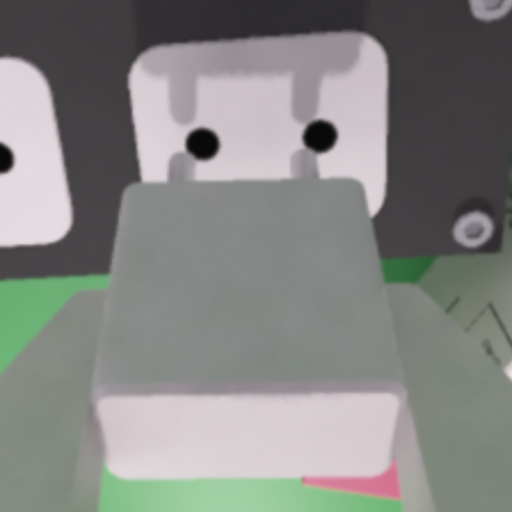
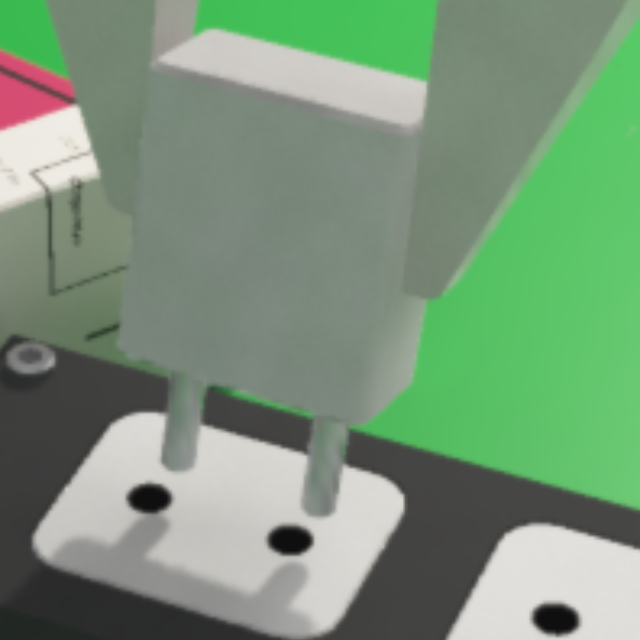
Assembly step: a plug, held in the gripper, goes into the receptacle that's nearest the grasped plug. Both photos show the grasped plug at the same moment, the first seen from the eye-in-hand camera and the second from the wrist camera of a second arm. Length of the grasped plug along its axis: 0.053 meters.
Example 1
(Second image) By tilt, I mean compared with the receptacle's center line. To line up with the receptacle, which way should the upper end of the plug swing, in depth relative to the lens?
Toward the lens
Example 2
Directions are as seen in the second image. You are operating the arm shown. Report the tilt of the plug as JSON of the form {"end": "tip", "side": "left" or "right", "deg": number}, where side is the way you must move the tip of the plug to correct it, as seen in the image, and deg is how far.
{"end": "tip", "side": "right", "deg": 6}
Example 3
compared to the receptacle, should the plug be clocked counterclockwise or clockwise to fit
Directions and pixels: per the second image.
counterclockwise
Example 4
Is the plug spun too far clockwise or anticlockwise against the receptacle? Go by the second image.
clockwise
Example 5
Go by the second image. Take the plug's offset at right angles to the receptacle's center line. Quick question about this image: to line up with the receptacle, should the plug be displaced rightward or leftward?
It should be displaced leftward.
